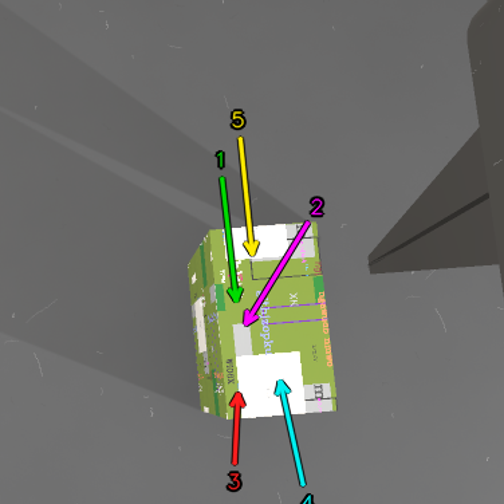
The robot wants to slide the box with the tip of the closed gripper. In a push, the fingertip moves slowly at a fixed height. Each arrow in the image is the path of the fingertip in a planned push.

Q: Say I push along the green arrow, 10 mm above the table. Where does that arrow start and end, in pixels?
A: From [222, 178] to [236, 300]

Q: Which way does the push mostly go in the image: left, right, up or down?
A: down

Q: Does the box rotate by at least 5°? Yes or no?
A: No
